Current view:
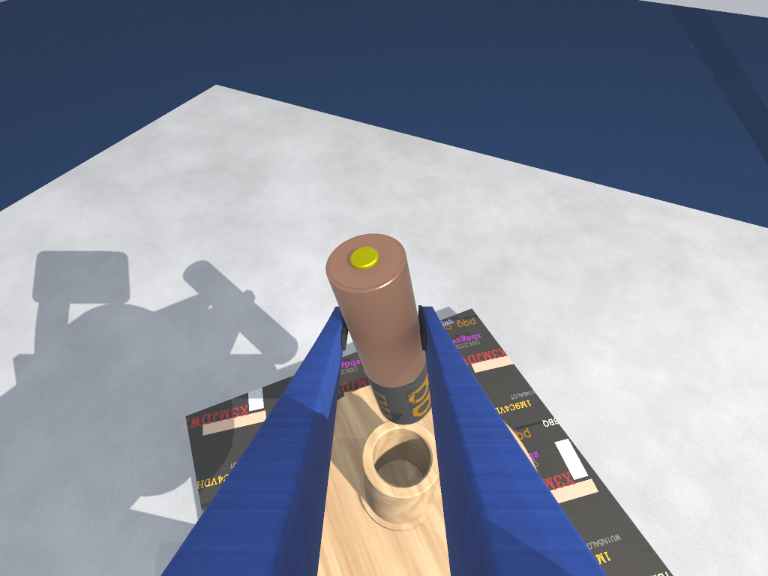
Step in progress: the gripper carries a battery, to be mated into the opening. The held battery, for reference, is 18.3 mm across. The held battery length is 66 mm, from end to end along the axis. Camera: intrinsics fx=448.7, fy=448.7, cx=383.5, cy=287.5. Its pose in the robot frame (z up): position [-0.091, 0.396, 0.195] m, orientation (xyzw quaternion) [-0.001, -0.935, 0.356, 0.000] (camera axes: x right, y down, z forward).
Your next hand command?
Swing the battery's back end 10° to the right, pivoting on its tip. Move the battery 9.6 mm nearer to the camera. Then guide it straight in.
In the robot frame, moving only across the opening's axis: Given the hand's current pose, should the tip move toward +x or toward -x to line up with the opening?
+x
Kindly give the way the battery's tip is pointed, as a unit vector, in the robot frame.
[-0.17, 0.00, -0.98]
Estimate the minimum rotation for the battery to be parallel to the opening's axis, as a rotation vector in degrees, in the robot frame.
[0, -10, 0]
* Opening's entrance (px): [401, 455]
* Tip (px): [405, 398]
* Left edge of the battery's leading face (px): [378, 398]
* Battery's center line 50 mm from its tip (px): [377, 302]
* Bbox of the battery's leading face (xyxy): [378, 374, 433, 425]
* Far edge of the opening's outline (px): [403, 428]
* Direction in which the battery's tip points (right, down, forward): [0.17, 0.66, 0.74]
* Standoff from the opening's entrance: 23.7 mm
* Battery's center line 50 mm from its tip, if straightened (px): [413, 300]
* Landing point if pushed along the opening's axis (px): [403, 429]
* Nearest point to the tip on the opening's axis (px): [403, 426]
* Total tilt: 10°
